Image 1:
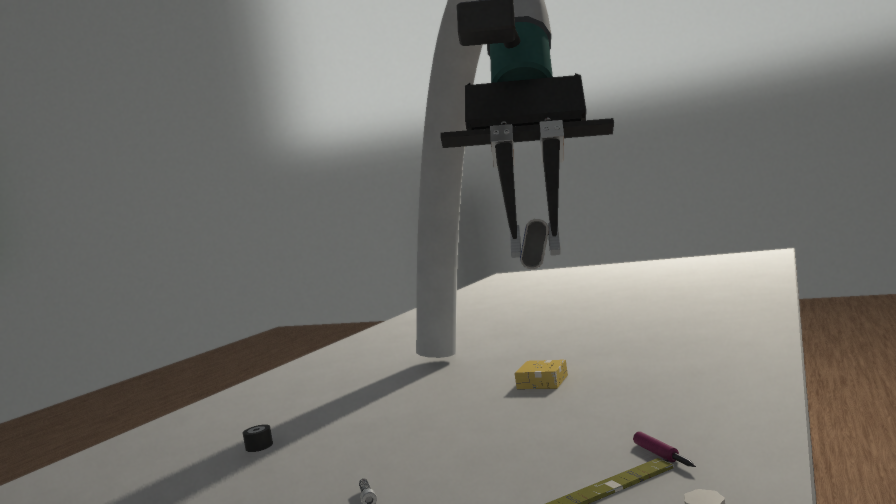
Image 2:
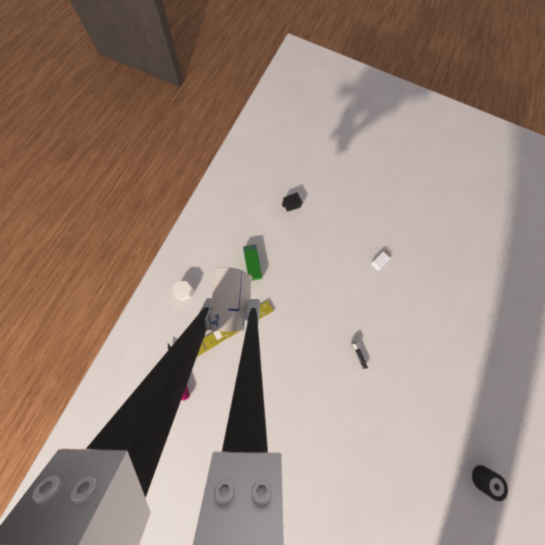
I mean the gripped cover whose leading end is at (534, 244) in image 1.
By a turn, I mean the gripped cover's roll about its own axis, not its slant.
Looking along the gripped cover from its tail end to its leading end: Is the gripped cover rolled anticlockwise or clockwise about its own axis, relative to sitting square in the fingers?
anticlockwise

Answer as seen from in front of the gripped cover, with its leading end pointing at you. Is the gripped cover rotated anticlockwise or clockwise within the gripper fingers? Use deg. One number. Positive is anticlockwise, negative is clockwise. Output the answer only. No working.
-14

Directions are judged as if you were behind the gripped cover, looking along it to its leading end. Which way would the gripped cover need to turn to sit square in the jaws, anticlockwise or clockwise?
clockwise
